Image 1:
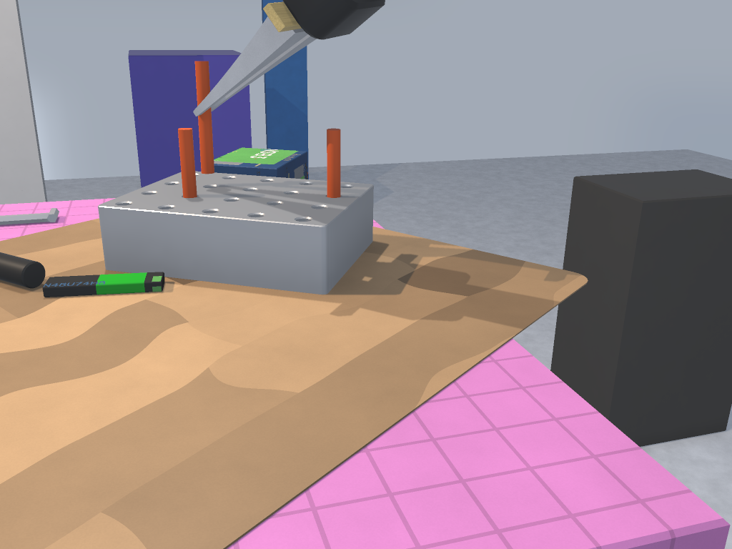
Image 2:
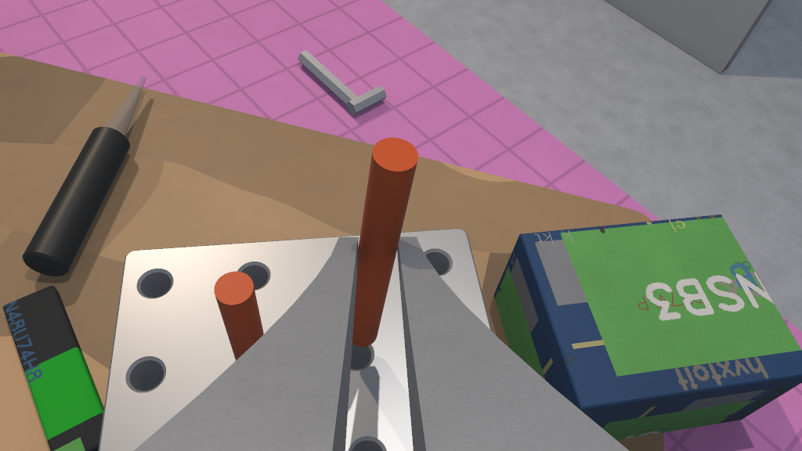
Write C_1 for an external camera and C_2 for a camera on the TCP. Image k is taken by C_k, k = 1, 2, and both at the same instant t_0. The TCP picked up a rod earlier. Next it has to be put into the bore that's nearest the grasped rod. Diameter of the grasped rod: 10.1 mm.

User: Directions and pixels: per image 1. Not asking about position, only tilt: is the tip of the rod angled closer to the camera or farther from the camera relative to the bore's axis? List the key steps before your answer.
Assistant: If it were straight, the rod would be seen about 78° from end-on
It's seen about 81° from end-on
Its upper end leans 81 - 78 = 3° farther from the camera, so its tip points closer to the camera
So: closer
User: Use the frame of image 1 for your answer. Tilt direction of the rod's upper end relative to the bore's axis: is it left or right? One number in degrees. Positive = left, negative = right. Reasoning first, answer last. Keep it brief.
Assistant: Tip at [207, 172]
50 mm back along its center line: [204, 107]
If it were straight, that would be at [203, 107]
The difference has a component of 0.6 px right
At about 1.35 px/mm, that's 0.6 / 1.35 = 0.4 mm
Its upper end leans asin(0.4 / 50) = 0° that way
So: 0
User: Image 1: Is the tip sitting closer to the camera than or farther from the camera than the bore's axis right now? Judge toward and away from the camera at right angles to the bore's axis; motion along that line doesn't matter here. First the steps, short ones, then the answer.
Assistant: Image 1: tip at [207, 172], bore at [210, 186]
Image 2: tip at [361, 332], bore at [356, 353]
Let g be the gap along the axis, d the offset away from image 1's camera, and s the offset to the right in image 1
s ≈ -1.6 mm
In image 1 it looks 10.5 mm out along the axis: 0.97 g + 0.22 d = 10.5
In image 2 it looks 1.3 mm across the axis (right is positive): 0.8 d + 0.6 s = 1.3
Solving: g = 10.2 mm, d = 2.8 mm
So: farther
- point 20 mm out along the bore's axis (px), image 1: [209, 160]
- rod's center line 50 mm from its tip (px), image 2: [378, 243]
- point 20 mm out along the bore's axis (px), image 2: [358, 326]
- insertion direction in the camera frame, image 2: [-0.08, 0.59, 0.81]
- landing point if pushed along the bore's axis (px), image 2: [360, 345]
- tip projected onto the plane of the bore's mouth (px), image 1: [208, 185]
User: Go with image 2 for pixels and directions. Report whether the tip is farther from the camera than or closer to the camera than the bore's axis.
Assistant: farther
